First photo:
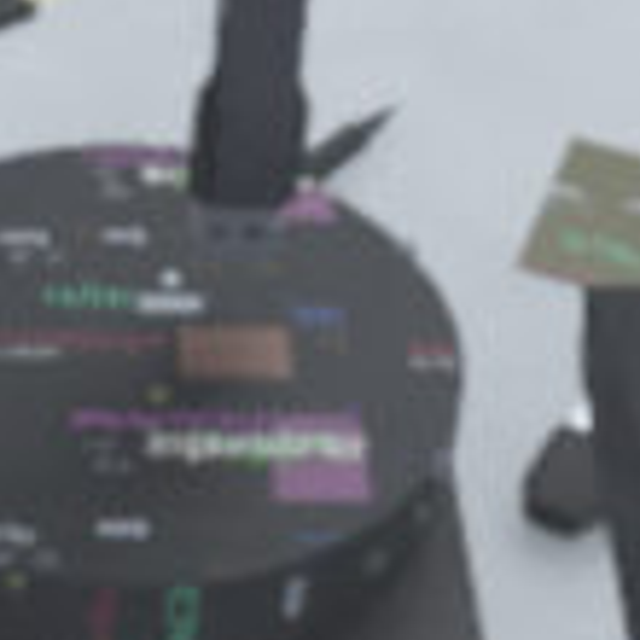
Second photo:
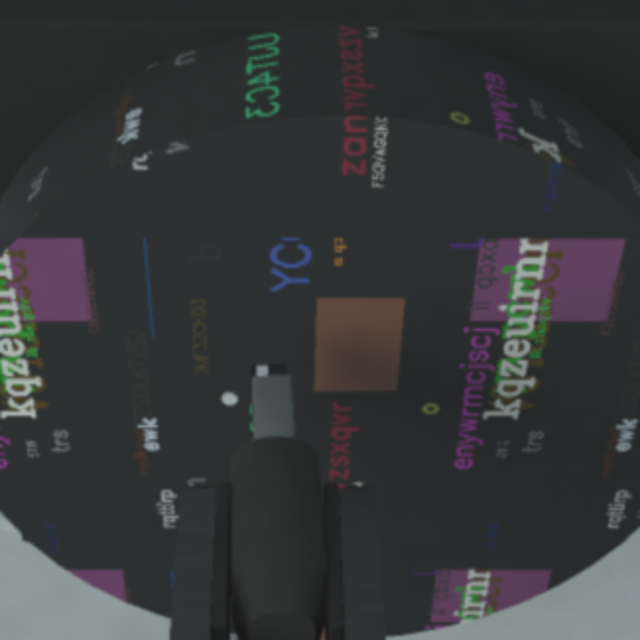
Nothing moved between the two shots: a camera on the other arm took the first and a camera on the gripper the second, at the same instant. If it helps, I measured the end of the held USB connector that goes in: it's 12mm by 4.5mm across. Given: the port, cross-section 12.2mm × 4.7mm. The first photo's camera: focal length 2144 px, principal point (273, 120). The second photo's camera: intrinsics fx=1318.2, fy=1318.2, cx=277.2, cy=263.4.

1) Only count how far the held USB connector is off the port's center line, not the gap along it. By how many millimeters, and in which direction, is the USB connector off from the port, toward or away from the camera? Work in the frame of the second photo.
8.5 mm toward the camera

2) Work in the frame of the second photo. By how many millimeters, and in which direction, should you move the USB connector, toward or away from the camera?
8.5 mm away from the camera

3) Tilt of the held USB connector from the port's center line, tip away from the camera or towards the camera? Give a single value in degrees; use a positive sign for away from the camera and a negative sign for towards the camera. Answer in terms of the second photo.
2

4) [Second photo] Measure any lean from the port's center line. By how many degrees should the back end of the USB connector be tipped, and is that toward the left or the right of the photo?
2°, toward the left.

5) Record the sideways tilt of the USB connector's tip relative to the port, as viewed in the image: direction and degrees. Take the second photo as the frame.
Left, 2°

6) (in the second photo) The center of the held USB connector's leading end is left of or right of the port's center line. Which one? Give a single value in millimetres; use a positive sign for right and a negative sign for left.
0.4
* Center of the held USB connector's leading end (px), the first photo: (231, 251)
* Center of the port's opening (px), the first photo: (171, 301)
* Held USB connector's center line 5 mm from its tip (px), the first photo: (235, 226)
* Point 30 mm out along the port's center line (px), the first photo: (182, 141)
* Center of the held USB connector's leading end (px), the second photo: (272, 410)
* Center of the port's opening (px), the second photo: (269, 397)
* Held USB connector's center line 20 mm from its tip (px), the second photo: (277, 540)
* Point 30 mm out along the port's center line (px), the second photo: (267, 589)
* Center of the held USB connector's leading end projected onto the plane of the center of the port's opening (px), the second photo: (272, 350)
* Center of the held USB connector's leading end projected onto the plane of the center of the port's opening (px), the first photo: (226, 305)
